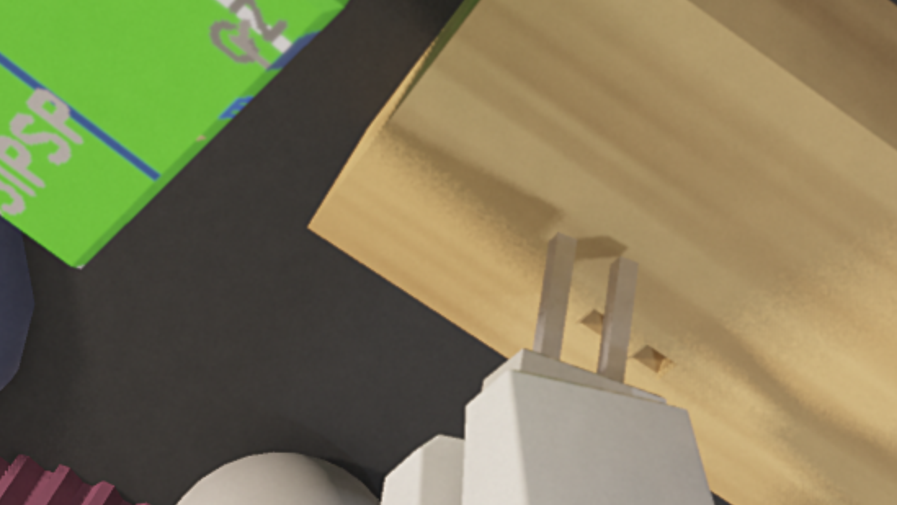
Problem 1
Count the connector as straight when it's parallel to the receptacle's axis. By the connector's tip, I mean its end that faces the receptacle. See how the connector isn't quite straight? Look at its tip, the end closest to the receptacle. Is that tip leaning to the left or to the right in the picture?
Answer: Left
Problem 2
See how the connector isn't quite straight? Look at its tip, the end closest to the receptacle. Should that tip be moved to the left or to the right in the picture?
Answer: Right
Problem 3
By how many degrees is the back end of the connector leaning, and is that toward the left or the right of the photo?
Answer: 14°, toward the right.
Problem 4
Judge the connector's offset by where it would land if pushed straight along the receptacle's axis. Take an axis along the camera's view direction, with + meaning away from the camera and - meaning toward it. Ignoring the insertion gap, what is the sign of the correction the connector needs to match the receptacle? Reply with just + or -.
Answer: +
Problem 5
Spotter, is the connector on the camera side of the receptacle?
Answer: Yes
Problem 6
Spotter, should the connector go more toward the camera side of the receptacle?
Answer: No
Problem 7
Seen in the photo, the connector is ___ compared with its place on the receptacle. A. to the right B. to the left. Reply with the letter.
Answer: B
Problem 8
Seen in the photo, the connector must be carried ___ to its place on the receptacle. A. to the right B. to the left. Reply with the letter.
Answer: A
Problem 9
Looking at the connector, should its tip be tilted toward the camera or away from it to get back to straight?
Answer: away
